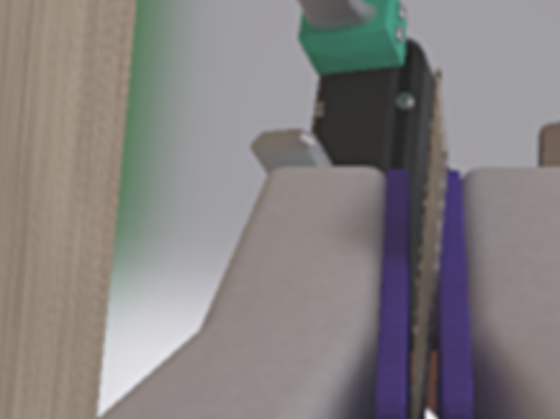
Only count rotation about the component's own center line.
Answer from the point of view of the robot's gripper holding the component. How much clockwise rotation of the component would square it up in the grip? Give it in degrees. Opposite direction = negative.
-5
